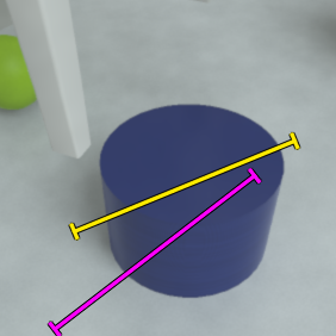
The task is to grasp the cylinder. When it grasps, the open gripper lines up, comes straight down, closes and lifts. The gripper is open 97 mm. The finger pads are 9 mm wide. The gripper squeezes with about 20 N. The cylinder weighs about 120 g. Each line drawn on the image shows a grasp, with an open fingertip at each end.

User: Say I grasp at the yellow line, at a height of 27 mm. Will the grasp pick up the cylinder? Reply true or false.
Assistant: true
